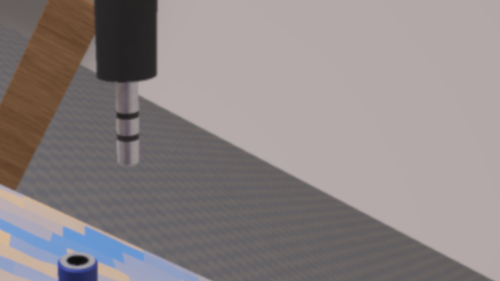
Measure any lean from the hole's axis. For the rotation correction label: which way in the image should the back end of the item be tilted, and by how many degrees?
Right, 2°
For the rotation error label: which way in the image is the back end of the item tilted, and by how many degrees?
Left, 2°
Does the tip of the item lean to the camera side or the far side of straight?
It leans to the camera side, by 2°.
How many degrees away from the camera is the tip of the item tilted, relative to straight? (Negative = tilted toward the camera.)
-2°
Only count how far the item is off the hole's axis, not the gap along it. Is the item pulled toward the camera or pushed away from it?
pushed
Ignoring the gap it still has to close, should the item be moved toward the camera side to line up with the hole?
Yes
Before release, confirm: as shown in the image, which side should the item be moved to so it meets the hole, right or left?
Left
